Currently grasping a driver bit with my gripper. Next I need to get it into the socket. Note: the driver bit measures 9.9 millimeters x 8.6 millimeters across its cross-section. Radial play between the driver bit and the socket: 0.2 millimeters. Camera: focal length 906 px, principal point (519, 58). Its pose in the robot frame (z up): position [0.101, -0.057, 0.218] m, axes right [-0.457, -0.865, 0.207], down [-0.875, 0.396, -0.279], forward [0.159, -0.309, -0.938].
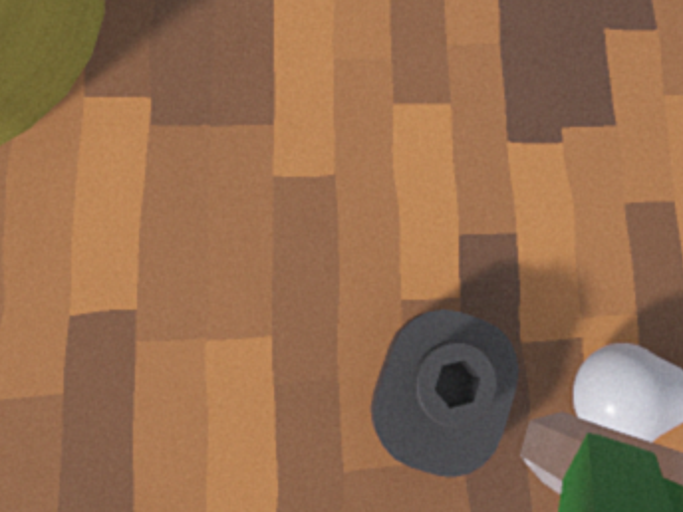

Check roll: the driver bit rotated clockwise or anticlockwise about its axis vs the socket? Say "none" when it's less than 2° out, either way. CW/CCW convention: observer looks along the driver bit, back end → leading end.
none
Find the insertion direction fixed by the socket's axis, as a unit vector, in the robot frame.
[0.00, 0.00, -1.00]
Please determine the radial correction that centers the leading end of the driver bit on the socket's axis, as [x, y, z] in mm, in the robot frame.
[6.5, 1.6, 0.0]
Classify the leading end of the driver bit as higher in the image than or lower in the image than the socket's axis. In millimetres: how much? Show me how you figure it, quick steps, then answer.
Leading end at (551, 446), socket at (457, 384)
Gap along the axis ≈ 65.2 mm
Pushed straight in, it lands at (478, 408)
Its miss has a component of 25.0 px toward the bottom of the picture
Scale that way ≈ 4.97 px/mm
Offset = 25.0 / 4.97 = 5.0 mm
Final answer: lower, 5.0 mm
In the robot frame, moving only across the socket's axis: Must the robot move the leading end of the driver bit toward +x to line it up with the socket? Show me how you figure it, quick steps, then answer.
Move to the right ≈ -4.5 mm, along [-0.47, -0.88, 0.00]
Move toward the bottom of the picture ≈ -5.0 mm, along [-0.88, 0.47, 0.00]
x: -4.5 × -0.47 + -5.0 × -0.88 = 6.5 mm
Final answer: yes
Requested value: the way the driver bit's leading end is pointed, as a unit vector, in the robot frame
[0.00, 0.00, -1.00]
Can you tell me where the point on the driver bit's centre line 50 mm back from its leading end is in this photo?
(678, 509)
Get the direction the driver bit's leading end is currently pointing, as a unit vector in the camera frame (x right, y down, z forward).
[-0.21, 0.28, 0.94]
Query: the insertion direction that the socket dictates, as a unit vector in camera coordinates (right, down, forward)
[-0.21, 0.28, 0.94]
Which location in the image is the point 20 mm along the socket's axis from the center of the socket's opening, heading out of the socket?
(472, 390)
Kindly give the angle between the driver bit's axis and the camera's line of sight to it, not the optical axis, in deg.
15°
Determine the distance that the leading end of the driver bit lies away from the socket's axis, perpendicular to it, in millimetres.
6.7 mm
